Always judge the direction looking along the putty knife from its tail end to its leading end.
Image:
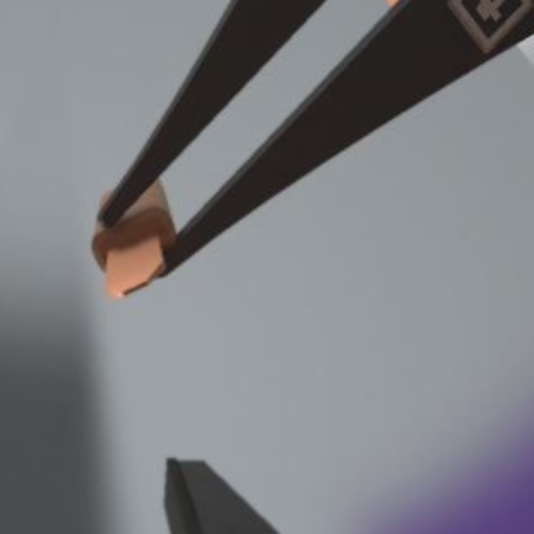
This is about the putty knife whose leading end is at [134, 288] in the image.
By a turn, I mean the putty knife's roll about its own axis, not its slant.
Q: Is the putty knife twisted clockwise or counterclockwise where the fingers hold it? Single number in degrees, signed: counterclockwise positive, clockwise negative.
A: 18.7
